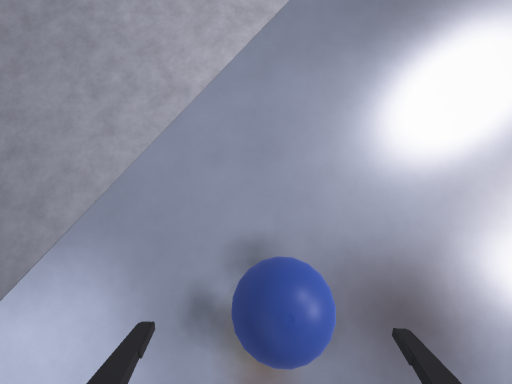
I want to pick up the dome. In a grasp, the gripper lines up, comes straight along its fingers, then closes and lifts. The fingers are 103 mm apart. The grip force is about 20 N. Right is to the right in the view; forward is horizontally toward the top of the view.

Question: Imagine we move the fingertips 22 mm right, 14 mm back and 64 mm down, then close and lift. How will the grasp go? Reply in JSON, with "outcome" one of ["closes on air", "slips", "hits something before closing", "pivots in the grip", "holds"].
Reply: {"outcome": "holds"}

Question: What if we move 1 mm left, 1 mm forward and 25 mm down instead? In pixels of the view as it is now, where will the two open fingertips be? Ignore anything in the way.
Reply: (170, 311) and (367, 316)
